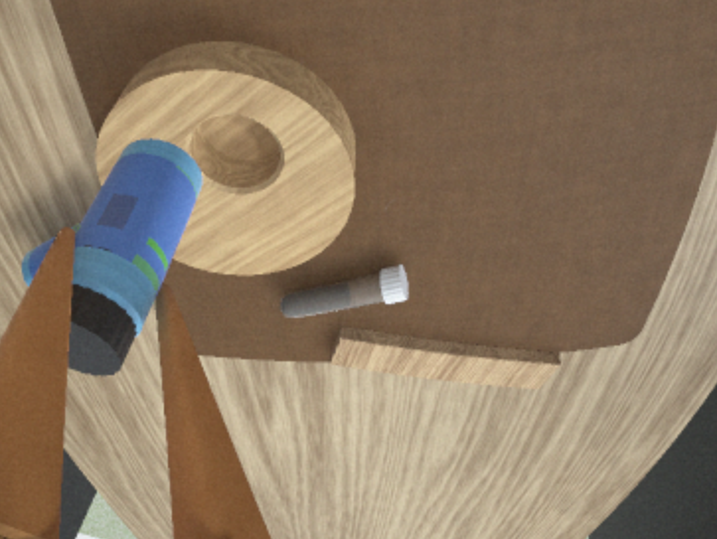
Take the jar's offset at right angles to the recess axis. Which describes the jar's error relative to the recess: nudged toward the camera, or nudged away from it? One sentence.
It's nudged toward the camera.

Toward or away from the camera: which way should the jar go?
Away from the camera

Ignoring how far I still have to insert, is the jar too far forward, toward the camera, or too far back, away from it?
It's too far forward.

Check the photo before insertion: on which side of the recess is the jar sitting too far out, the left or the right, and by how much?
The left, 25 mm

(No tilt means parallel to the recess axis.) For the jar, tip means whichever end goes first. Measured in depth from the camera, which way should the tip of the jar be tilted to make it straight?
Away from the camera

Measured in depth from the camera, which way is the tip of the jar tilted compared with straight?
Toward the camera
